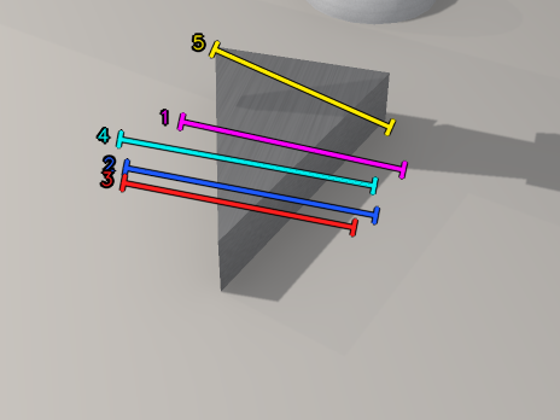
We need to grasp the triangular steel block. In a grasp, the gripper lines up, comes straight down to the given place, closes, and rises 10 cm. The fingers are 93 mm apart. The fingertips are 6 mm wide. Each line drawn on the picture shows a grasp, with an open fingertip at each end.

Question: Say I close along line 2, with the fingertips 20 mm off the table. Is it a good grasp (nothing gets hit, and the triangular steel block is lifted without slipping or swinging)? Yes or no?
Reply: No
